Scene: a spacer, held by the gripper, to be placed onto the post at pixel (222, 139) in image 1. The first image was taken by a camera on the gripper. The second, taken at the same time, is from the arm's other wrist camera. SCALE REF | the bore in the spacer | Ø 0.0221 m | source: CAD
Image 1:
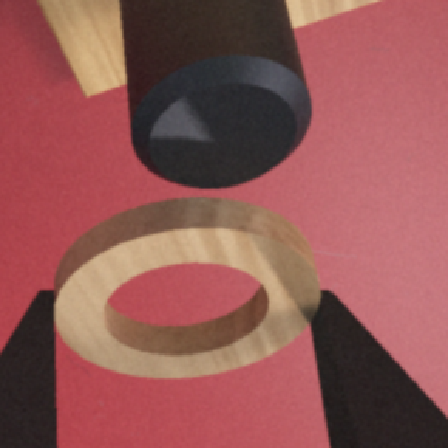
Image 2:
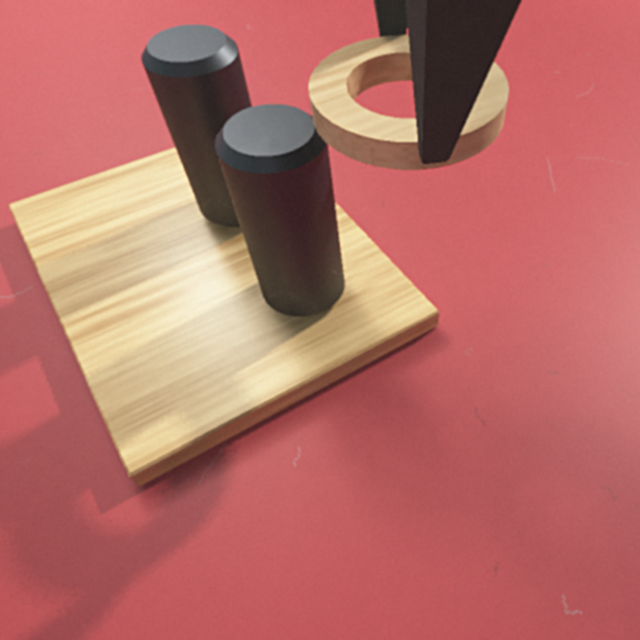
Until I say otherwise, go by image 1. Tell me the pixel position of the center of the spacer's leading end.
(181, 281)

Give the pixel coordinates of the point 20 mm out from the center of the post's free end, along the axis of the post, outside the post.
(245, 282)

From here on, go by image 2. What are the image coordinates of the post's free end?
(269, 128)

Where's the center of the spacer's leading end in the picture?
(408, 112)

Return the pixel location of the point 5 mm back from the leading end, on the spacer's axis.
(408, 84)

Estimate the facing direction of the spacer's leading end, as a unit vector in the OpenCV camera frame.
[-0.01, 0.52, 0.85]

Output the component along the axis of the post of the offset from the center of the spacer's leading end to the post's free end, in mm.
1.1

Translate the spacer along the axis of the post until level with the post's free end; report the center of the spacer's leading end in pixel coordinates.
(408, 118)

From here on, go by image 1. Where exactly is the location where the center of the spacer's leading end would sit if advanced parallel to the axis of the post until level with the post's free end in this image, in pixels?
(180, 274)

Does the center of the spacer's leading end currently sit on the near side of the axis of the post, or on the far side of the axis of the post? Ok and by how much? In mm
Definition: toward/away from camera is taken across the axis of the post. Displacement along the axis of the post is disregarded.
24.6 mm to the far side

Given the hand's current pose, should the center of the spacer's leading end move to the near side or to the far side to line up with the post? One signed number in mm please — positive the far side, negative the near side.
-24.6
